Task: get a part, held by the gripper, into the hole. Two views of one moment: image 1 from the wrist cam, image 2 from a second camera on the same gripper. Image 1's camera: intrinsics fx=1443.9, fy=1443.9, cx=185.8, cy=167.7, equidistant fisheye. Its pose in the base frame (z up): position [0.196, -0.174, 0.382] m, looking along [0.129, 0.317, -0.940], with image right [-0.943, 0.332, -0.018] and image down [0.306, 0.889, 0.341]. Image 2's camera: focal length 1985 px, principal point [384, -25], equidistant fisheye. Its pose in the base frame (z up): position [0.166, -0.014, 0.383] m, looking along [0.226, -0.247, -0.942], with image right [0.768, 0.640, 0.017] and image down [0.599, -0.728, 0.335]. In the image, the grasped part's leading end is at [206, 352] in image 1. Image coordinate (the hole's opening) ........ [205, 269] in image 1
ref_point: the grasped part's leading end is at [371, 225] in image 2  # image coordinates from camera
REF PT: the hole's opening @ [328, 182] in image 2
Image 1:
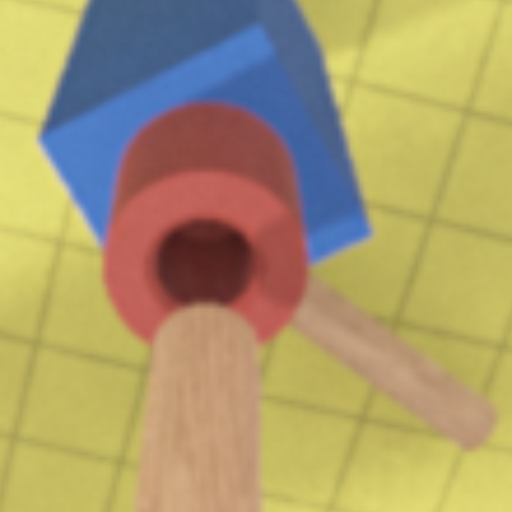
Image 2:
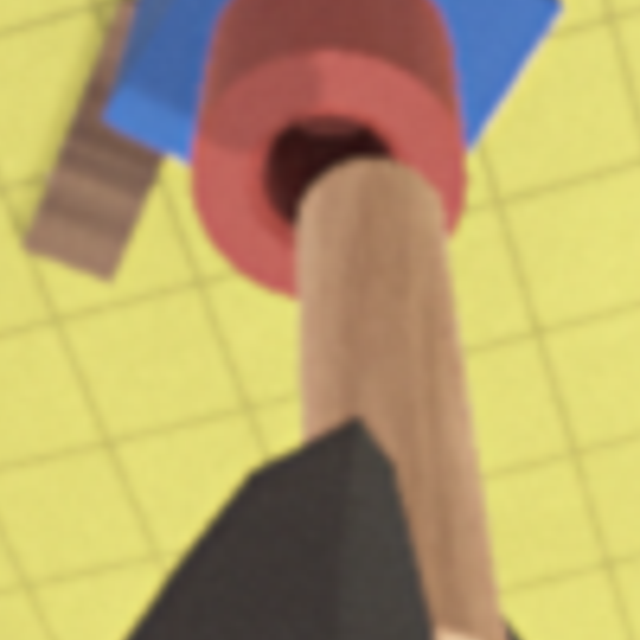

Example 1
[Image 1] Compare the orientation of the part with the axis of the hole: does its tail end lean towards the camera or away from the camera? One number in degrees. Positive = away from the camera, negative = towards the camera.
0.9
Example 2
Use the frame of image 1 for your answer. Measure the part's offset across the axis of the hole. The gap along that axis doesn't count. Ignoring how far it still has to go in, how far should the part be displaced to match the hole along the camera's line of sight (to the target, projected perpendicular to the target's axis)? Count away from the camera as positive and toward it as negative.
-6 mm
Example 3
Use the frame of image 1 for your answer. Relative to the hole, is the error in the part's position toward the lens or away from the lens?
Away from the lens
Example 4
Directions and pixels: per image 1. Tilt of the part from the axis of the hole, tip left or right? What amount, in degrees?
Right, 1.0 degrees
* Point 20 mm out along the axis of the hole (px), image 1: [204, 327]
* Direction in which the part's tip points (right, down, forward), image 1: [0.04, -0.36, 0.93]
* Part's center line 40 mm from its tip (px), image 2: [387, 435]
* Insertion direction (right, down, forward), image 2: [-0.02, -0.33, 0.94]
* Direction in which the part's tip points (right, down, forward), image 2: [-0.04, -0.34, 0.94]
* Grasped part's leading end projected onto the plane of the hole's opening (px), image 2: [370, 157]
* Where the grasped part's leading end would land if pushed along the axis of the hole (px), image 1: [206, 302]
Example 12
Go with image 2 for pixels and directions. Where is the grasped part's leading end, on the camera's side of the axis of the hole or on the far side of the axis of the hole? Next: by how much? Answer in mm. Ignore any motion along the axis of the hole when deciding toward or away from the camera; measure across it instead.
Camera's side, 3 mm
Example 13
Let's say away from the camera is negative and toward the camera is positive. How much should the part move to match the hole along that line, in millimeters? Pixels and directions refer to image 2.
-3 mm
